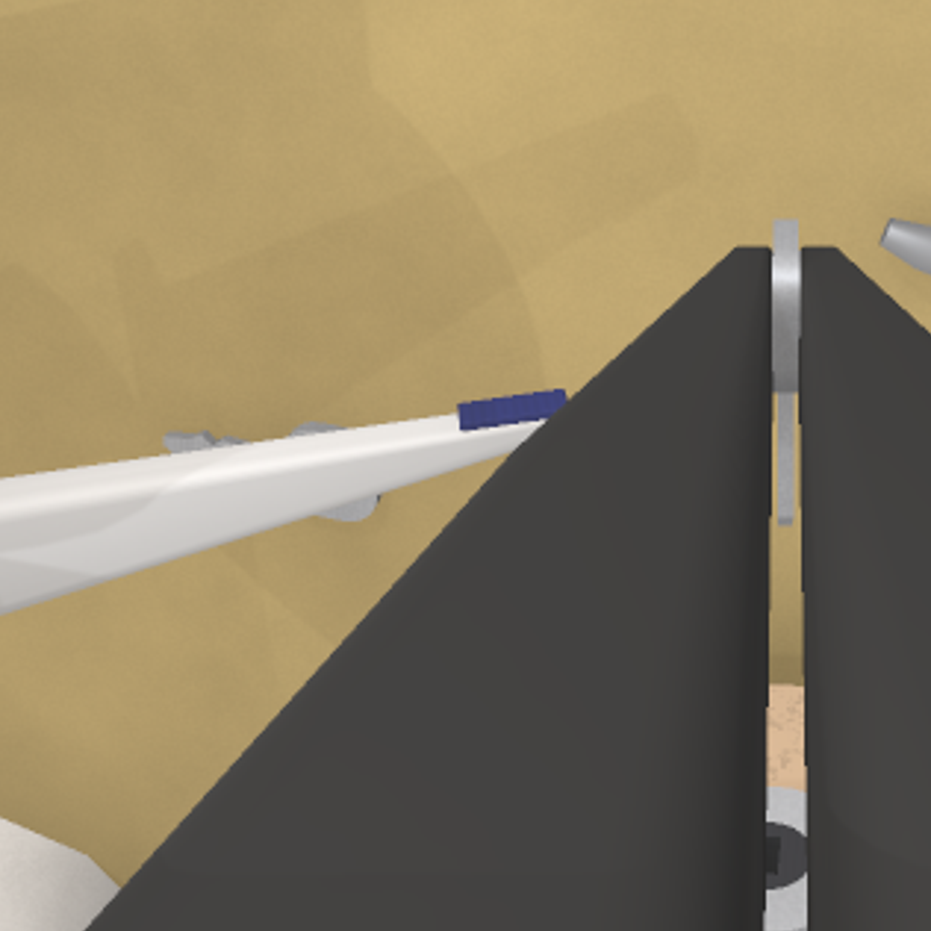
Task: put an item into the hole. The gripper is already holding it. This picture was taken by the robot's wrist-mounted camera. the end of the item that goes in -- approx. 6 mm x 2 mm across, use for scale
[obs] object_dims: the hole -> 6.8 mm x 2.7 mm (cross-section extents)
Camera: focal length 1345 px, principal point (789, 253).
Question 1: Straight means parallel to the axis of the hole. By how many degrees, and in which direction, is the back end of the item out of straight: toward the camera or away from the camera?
3°, toward the camera
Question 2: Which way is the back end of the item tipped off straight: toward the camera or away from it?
The back end is tipped toward the camera.
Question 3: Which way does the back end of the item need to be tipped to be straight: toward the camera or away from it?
The back end needs to be tipped away from the camera.
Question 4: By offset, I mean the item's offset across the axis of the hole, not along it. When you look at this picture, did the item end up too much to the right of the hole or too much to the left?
right
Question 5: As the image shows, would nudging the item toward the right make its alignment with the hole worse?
Yes
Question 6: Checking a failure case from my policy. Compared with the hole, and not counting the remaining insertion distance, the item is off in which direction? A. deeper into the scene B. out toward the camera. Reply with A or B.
A
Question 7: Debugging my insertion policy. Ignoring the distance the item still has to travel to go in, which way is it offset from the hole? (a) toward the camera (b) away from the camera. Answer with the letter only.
b
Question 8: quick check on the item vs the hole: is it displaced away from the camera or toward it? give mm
away from the camera, 0.9 mm
